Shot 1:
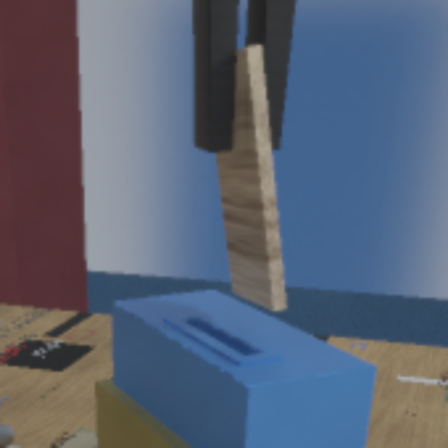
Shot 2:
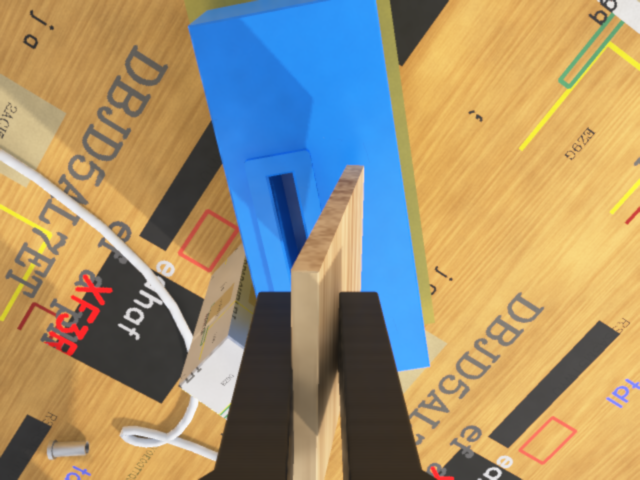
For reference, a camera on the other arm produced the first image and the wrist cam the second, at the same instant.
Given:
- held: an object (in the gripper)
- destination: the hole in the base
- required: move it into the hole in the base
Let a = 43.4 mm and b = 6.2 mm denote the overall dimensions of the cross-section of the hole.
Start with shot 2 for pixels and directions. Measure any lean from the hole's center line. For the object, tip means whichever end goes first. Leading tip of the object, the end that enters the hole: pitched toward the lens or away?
Away

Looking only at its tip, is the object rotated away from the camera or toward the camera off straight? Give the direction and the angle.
Away from the camera, 6°

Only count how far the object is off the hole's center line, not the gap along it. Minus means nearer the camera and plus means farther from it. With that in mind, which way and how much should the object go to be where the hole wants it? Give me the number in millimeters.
+5.4 mm

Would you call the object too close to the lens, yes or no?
Yes

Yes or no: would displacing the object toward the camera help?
No

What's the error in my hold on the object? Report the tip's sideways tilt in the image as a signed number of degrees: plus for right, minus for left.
9°

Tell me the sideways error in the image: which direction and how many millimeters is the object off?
Right, 14.3 mm

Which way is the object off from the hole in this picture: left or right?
right

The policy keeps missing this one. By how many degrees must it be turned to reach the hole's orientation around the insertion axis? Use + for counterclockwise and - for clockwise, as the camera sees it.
11°

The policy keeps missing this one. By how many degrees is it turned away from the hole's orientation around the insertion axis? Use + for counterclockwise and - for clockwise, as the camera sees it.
-11°
